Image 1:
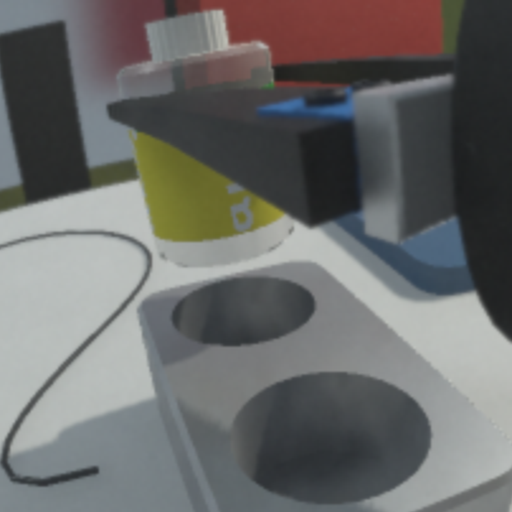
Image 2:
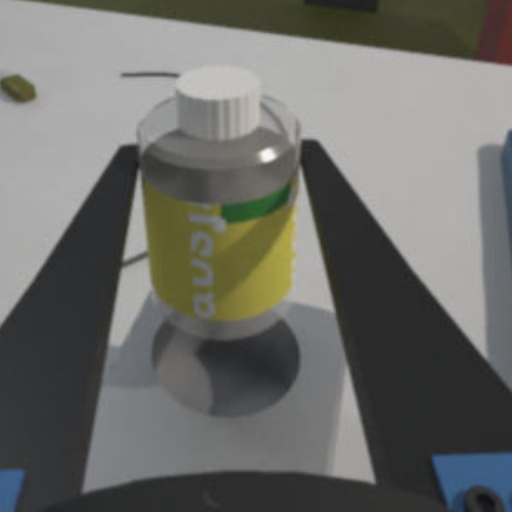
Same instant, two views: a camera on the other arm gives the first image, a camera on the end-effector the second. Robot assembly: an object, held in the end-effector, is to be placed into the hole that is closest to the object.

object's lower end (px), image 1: [226, 240]
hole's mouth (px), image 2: [225, 350]
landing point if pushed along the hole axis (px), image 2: [220, 342]
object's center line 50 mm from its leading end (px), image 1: [198, 94]
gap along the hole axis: 25.0 mm
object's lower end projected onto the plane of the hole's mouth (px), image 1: [233, 305]
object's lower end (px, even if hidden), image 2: [223, 289]
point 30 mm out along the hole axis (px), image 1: [234, 227]
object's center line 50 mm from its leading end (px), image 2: [219, 159]
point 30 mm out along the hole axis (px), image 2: [229, 286]
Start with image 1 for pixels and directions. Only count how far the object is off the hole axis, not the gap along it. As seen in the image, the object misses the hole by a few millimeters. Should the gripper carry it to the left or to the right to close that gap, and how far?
To the right, 3.3 mm
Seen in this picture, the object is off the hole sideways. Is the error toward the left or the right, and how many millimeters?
Toward the left, 3.3 mm
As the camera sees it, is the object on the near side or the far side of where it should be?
the far side
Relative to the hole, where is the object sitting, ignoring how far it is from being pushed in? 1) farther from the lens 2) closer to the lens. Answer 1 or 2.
1
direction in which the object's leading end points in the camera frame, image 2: [0.02, 0.89, 0.45]
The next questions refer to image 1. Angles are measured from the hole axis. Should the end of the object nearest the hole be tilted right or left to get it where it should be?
left
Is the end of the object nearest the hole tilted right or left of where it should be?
right
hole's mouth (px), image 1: [243, 307]
